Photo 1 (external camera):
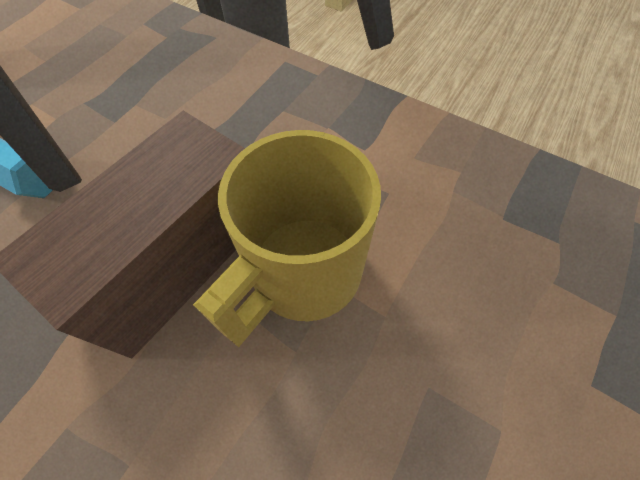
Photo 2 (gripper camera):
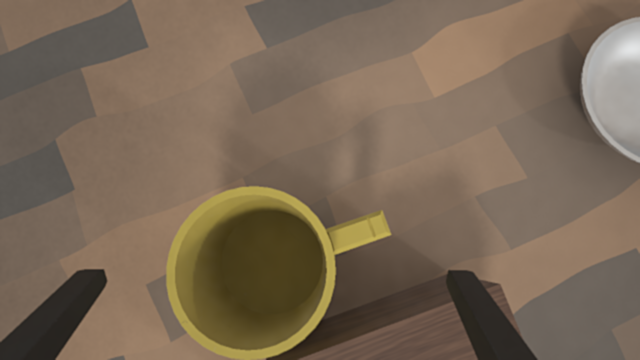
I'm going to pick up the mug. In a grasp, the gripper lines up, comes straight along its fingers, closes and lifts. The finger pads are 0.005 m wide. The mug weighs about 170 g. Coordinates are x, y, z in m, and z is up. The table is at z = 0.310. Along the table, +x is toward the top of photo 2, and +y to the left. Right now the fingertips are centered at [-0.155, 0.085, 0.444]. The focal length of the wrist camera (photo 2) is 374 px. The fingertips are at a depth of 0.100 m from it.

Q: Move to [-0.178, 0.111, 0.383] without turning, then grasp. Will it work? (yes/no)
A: no
